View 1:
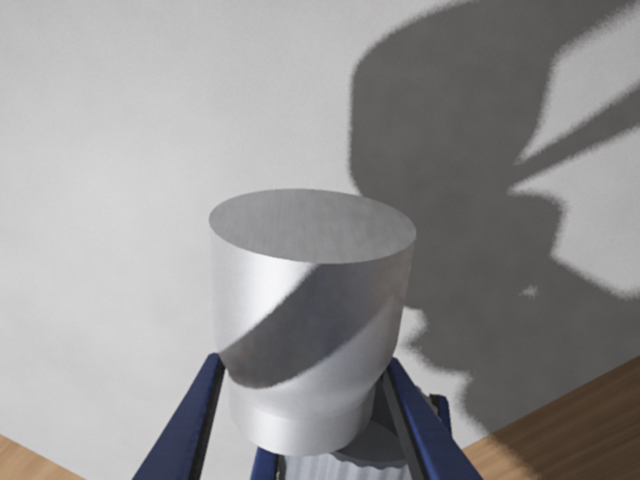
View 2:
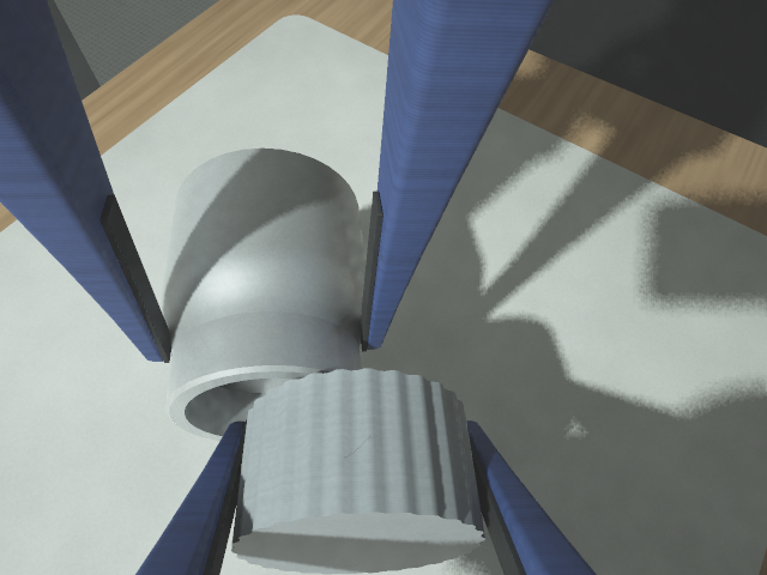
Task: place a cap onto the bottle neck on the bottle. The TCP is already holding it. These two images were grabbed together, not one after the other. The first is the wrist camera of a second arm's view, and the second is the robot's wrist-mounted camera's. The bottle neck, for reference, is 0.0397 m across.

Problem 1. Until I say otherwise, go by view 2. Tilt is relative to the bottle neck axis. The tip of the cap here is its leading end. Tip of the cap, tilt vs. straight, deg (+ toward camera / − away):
-4°
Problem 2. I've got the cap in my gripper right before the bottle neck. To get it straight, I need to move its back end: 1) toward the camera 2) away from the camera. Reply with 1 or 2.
2
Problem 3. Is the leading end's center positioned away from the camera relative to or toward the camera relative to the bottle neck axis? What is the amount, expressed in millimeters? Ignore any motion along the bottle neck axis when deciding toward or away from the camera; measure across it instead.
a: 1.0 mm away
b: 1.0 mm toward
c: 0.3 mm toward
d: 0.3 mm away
a
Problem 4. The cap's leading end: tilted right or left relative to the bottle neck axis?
right
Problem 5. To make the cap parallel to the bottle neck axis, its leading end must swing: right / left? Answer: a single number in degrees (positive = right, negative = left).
-4
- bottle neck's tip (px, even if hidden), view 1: (300,397)
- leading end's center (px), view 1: (362,405)
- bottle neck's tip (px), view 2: (268,412)
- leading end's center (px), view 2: (357,422)
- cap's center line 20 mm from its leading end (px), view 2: (359,525)
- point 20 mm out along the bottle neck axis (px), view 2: (268,516)
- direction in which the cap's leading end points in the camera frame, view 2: [-0.05, -0.78, 0.63]
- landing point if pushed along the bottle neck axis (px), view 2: (356,407)
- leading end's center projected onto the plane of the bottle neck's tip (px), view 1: (364,396)
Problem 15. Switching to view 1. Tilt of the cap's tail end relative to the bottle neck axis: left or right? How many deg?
left, 4°
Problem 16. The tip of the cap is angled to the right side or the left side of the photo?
It is angled to the right side.
